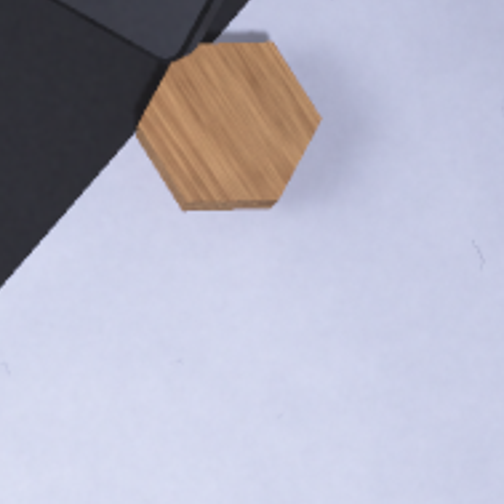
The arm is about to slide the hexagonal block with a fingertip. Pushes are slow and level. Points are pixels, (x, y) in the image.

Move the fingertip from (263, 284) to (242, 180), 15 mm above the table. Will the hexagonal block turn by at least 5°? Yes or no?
No
